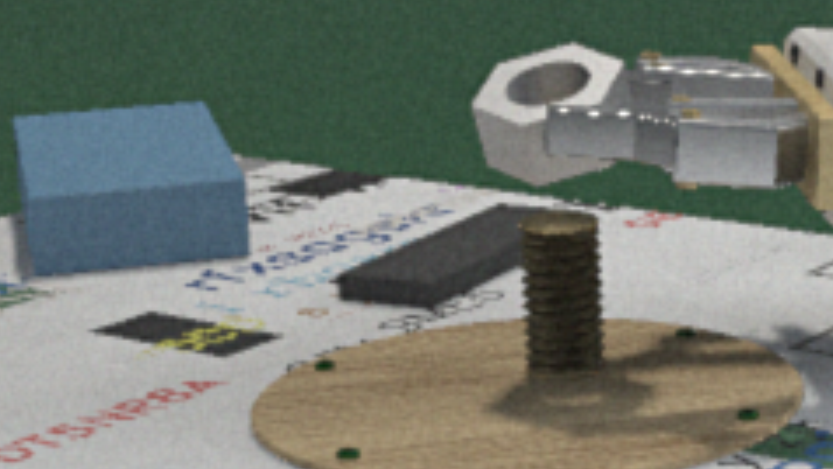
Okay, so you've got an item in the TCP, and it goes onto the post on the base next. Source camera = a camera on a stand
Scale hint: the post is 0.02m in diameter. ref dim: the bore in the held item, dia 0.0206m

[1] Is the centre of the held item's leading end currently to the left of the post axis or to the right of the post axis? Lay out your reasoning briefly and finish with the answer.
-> Leading end at (563, 144), post at (558, 219)
Gap along the axis ≈ 17.2 mm
Pushed straight on, it lands at (566, 215)
Its miss has a component of 7.5 px to the right
Scale that way ≈ 4.21 px/mm
Offset = 7.5 / 4.21 = 1.8 mm
So: Right
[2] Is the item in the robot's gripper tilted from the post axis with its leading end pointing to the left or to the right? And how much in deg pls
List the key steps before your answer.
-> Leading end at (563, 144)
10 mm back along its center line: (554, 109)
If it were straight, that would be at (561, 103)
The difference has a component of 7.1 px to the left
At about 4.24 px/mm, that's 7.1 / 4.24 = 1.7 mm
Its top leans asin(1.7 / 10) = 10° that way, so its leading end points to the right
So: Right, 10°
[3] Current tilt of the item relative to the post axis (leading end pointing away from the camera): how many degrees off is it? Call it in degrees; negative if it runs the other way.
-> 18
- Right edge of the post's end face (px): (597, 217)
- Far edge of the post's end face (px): (558, 210)
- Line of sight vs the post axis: 76°
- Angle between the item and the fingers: 107°
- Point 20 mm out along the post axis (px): (555, 136)
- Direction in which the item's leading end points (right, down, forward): [0.18, 0.84, 0.51]
